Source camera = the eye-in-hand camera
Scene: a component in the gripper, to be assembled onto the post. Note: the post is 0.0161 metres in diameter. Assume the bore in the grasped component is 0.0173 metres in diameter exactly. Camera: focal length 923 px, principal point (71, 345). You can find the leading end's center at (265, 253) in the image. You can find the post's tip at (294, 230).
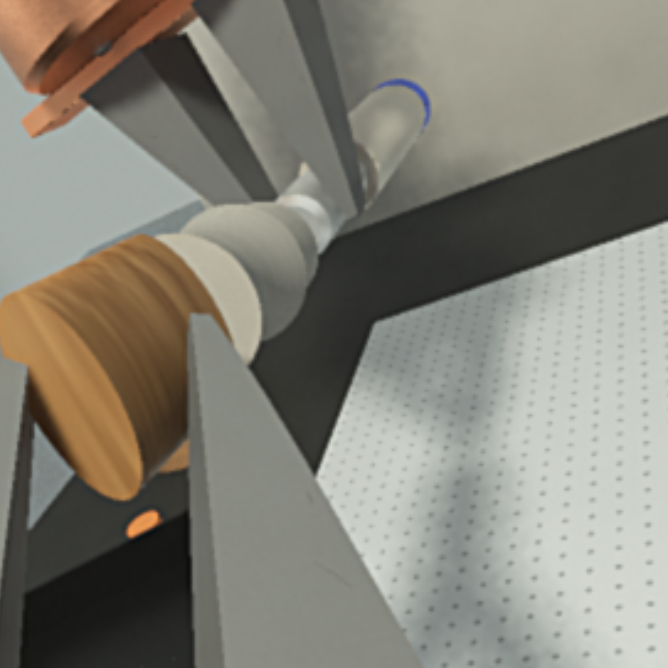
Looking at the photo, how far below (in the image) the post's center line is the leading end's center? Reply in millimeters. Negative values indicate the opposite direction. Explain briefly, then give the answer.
Leading end at (265, 253), post at (294, 230)
Gap along the axis ≈ 28.0 mm
Pushed straight on, it lands at (300, 214)
Its miss has a component of 17.0 px up in the image
Scale that way ≈ 4.15 px/mm
Offset = 17.0 / 4.15 = 4.1 mm
Answer: -4.1
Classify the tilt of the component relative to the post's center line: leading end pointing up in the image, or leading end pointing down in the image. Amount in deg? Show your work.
Leading end at (265, 253)
50 mm back along its center line: (177, 317)
If it were straight, that would be at (178, 352)
The difference has a component of 33.6 px up in the image
At about 5.57 px/mm, that's 33.6 / 5.57 = 6.0 mm
Its rear end leans asin(6.0 / 50) = 7° that way, so its leading end points down in the image
Answer: 7 deg down
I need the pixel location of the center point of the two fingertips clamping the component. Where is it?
(112, 330)
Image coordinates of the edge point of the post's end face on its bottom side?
(291, 255)
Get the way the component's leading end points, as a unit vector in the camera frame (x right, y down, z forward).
[0.46, -0.29, 0.84]
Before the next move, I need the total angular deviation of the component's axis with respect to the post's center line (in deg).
7
